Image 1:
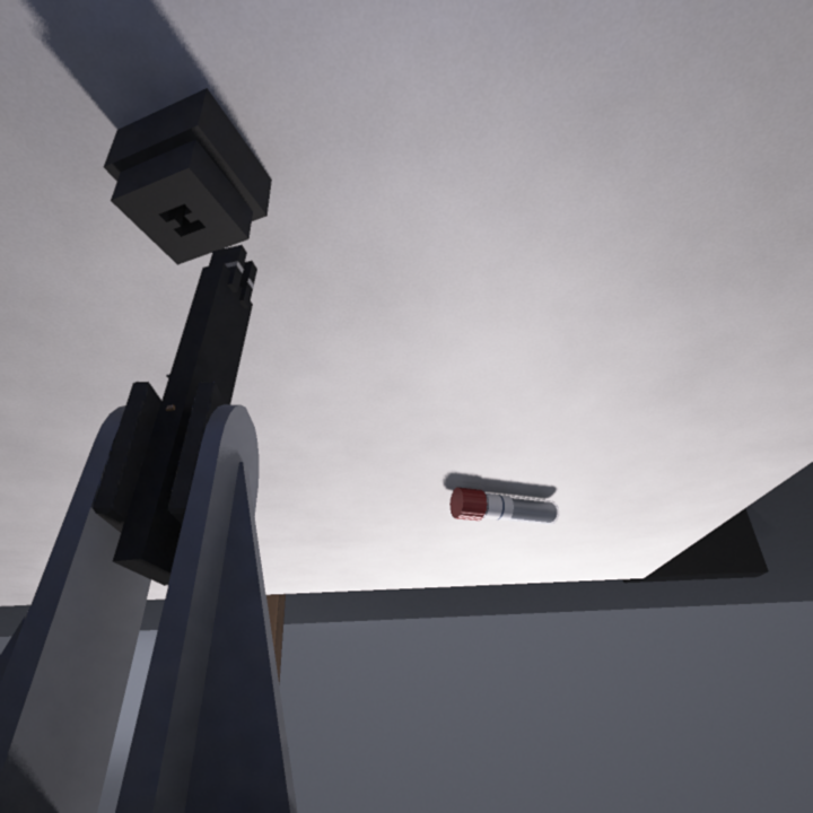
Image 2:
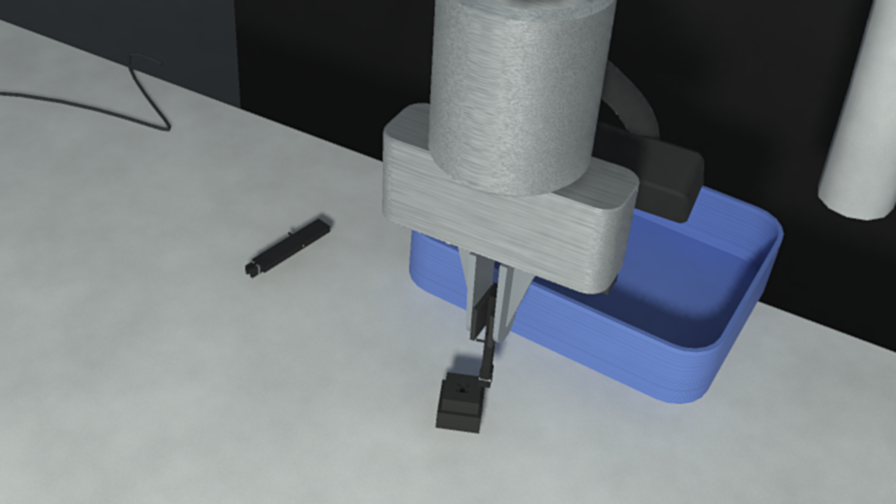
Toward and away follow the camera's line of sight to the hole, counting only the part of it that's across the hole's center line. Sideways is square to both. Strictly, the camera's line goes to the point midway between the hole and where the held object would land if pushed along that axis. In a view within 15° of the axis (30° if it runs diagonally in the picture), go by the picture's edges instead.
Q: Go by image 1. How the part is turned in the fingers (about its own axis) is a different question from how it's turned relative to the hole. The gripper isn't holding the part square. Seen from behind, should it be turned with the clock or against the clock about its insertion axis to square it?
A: It should be turned with the clock.

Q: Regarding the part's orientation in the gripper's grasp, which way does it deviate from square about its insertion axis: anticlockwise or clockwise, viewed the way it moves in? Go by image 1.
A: Anticlockwise

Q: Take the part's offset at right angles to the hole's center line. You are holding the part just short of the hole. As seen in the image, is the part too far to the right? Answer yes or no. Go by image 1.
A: Yes

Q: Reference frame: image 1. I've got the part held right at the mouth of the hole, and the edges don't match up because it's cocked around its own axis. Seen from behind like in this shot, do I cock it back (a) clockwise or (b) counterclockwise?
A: b

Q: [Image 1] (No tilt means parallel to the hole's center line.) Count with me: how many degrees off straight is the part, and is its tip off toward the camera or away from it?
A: 2 degrees, away from the camera.

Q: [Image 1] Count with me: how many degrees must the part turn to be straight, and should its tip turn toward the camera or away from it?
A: 2 degrees, toward the camera.

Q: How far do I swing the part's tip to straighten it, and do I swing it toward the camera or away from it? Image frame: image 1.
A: 2°, toward the camera

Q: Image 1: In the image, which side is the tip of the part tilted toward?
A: Right
